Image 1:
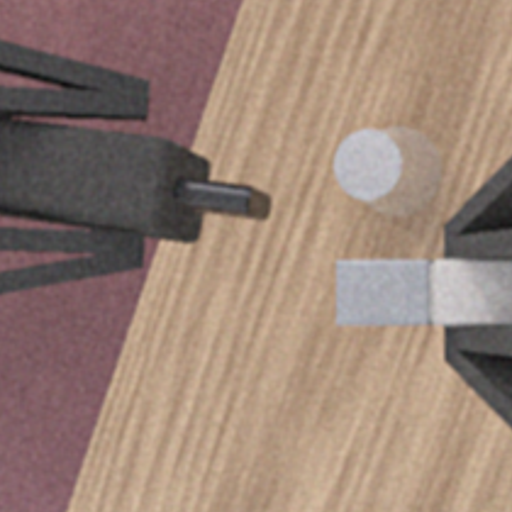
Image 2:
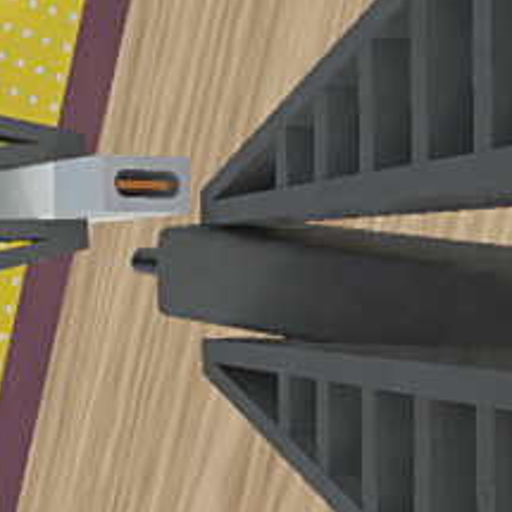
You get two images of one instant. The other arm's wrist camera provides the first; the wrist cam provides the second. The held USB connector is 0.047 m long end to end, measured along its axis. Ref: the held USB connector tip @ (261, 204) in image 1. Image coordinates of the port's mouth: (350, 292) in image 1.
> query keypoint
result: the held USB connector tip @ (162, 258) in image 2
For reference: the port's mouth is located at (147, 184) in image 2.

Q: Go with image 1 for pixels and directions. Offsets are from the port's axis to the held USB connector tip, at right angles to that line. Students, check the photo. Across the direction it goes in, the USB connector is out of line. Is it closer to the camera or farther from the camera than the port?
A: Closer
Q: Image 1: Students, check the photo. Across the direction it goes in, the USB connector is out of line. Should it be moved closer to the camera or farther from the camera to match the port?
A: Farther
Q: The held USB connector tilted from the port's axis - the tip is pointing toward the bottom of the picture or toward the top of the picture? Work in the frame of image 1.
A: Down
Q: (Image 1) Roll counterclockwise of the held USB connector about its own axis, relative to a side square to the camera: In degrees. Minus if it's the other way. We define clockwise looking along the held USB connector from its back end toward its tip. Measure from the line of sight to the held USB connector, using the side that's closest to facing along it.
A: 4.6
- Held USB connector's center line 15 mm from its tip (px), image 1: (101, 182)
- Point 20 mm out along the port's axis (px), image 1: (138, 292)
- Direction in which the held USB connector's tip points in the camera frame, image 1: [0.96, 0.14, -0.26]
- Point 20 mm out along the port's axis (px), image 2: (291, 165)
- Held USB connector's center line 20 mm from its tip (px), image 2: (314, 280)
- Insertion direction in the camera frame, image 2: [-0.59, 0.03, 0.81]
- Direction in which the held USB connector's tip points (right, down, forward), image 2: [-0.58, -0.11, 0.80]
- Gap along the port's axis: 7.0 mm
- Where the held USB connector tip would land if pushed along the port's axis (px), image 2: (115, 262)
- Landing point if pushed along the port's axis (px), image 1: (338, 203)
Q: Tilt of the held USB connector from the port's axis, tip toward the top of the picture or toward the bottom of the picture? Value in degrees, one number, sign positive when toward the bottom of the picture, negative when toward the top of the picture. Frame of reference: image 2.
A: -8.2
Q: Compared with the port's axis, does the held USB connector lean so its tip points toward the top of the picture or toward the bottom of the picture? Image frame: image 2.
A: Up
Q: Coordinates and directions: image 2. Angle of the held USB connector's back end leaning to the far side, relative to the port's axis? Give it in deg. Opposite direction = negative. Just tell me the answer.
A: -1.2
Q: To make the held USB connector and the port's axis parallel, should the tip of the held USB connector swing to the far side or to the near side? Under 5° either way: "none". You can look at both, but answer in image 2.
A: none
